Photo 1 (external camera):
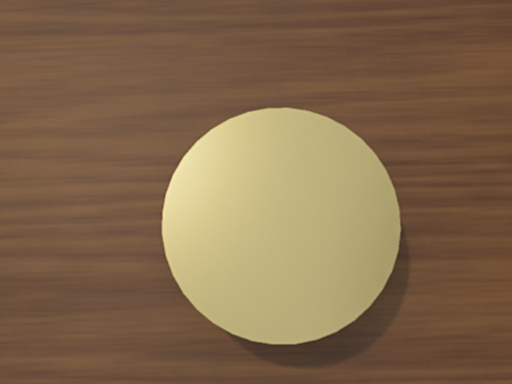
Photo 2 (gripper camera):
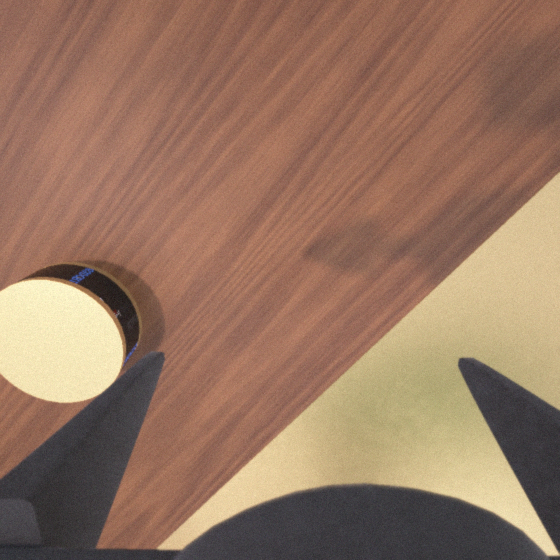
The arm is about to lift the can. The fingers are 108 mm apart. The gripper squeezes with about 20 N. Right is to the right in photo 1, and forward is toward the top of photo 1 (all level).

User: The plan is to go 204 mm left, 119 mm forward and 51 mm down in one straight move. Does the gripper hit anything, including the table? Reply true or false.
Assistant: false
